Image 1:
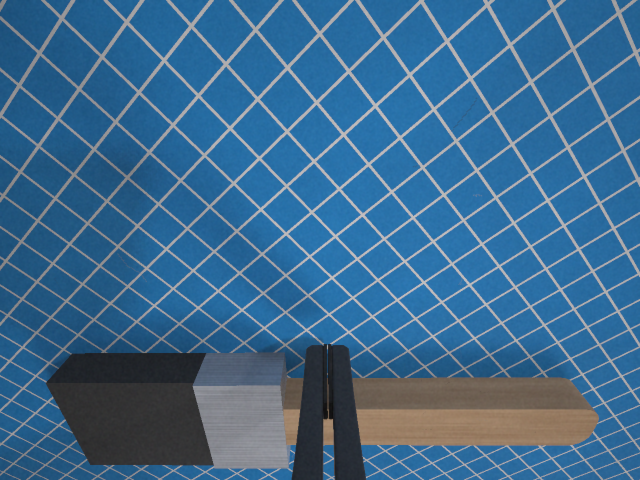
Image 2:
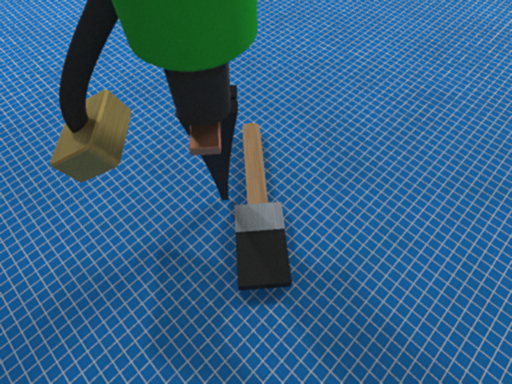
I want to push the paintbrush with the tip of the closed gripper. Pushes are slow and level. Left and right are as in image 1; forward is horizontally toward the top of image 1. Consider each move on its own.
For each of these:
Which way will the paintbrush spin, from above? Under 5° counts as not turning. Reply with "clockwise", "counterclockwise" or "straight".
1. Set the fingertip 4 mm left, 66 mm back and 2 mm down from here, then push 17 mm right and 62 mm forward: counterclockwise
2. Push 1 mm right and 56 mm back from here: clockwise
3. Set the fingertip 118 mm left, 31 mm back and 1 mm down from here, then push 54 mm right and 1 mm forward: straight
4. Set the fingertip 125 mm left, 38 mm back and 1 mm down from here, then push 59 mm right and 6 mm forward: straight
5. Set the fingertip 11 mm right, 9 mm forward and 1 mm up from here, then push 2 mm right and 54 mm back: clockwise
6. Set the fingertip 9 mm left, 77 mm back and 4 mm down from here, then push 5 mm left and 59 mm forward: straight
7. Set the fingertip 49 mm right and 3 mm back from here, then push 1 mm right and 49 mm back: clockwise
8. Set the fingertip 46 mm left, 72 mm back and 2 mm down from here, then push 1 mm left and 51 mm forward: clockwise
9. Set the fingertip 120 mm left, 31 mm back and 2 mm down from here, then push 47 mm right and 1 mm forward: straight
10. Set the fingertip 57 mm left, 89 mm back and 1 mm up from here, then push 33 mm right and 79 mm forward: clockwise
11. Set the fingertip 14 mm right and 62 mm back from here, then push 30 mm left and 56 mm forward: counterclockwise
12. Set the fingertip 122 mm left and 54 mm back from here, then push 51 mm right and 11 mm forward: straight
